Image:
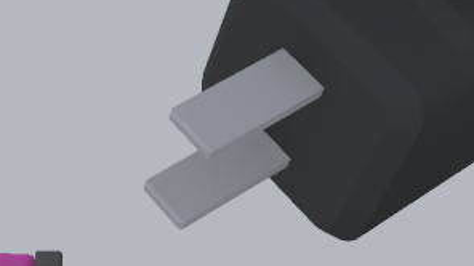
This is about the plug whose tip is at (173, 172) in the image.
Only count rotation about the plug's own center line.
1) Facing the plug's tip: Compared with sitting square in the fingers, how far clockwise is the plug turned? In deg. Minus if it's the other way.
-5

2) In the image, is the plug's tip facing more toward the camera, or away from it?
toward

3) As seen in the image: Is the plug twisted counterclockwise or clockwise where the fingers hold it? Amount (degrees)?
counterclockwise, 5°

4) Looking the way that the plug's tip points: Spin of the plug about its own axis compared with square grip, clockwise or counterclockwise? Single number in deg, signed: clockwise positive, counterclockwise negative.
5

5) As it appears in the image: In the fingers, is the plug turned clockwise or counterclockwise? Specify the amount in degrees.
counterclockwise, 5°
